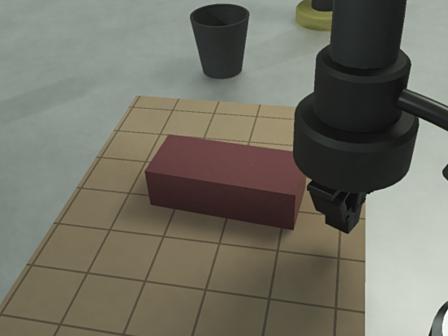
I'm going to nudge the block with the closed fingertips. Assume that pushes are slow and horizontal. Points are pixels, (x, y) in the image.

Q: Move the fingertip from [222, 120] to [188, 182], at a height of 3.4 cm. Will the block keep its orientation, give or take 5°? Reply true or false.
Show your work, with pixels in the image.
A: In the image, it goes mostly down.
The center of mass is at [227, 179]. Projected to the push's height, it's at [227, 168].
The push's line passes left of the center of mass.
Pushing down, left of the center of mass, turns it counterclockwise.
Answer: false
